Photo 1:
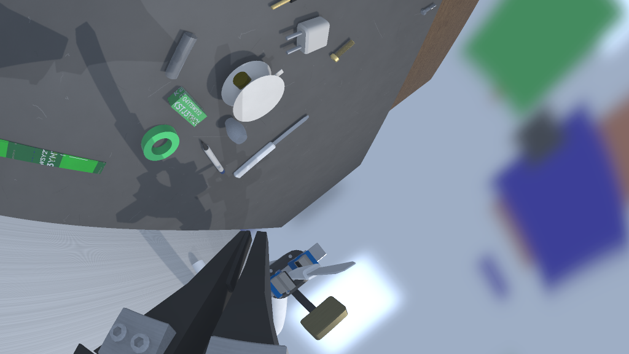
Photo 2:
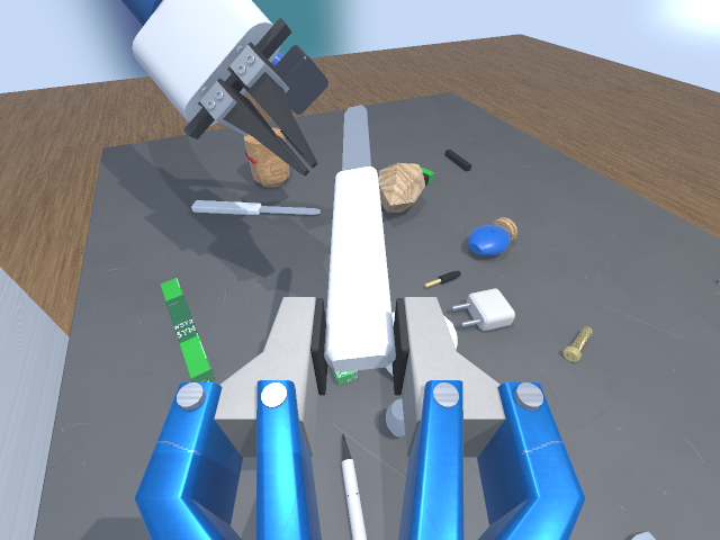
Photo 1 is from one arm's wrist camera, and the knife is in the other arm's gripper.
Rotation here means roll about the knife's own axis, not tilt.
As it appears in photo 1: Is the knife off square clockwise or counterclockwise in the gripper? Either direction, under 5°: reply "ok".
clockwise
